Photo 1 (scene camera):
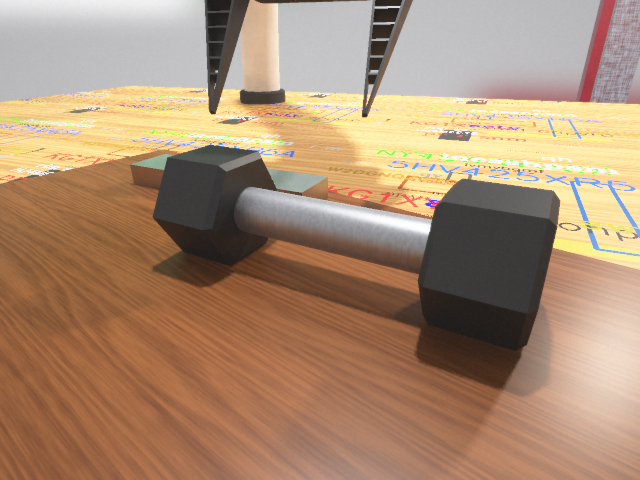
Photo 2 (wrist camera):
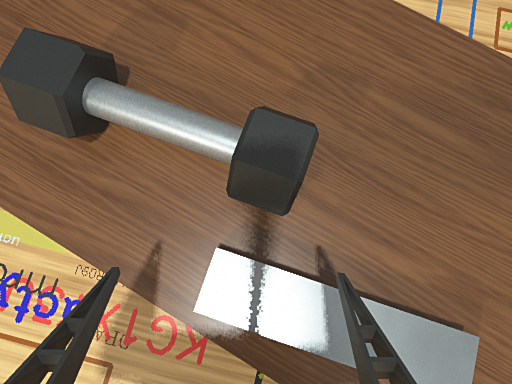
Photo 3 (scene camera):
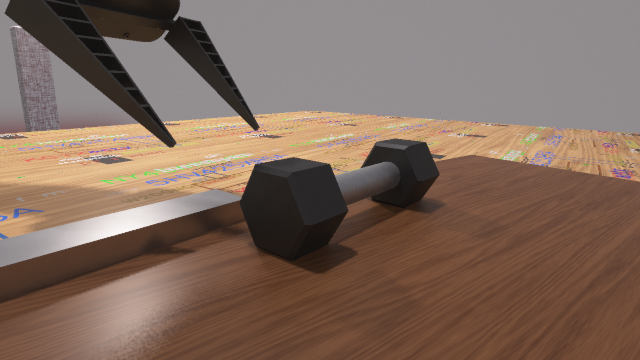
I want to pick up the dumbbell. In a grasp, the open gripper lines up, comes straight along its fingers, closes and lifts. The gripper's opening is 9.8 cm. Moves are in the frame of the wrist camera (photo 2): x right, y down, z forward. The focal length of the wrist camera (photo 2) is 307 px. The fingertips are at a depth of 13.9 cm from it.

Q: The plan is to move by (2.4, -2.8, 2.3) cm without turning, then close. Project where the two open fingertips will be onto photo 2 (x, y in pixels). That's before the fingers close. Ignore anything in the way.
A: (185, 206) and (371, 211)

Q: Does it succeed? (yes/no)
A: no

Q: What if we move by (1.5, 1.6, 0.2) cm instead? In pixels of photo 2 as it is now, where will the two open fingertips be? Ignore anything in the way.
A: (155, 303) and (368, 308)

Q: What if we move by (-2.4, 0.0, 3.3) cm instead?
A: (103, 255) and (278, 259)

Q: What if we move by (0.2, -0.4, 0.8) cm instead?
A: (131, 257) and (337, 262)
